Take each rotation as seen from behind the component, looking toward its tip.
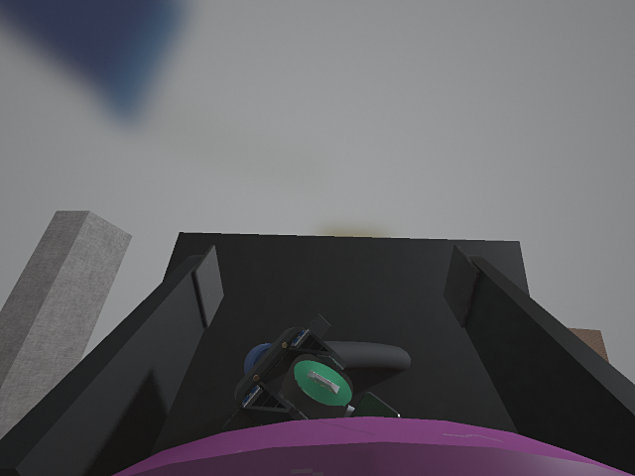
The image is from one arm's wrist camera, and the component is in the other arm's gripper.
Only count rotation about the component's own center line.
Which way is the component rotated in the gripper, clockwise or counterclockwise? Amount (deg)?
clockwise, 11 degrees
